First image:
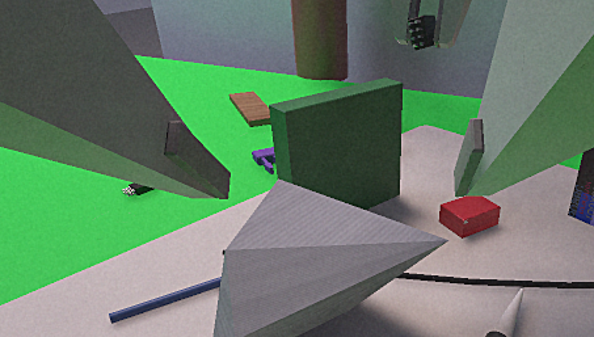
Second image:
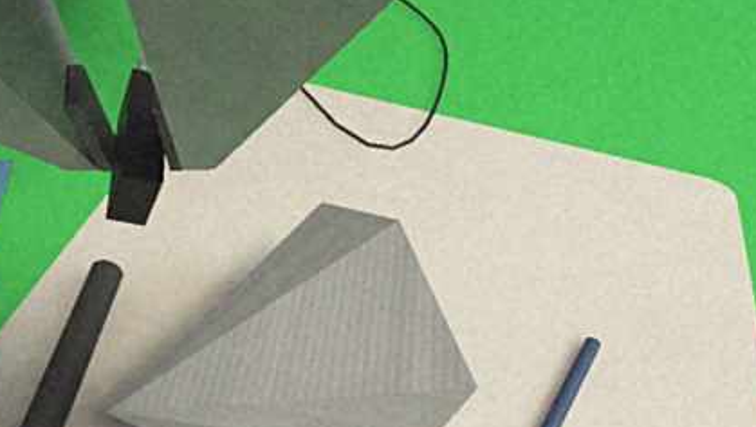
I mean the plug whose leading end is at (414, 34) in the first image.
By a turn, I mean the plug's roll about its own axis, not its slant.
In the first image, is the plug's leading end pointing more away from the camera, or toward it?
toward

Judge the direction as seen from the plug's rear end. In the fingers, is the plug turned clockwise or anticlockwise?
clockwise

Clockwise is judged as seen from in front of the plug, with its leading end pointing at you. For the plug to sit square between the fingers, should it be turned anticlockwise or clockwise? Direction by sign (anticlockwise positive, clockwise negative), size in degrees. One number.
-19
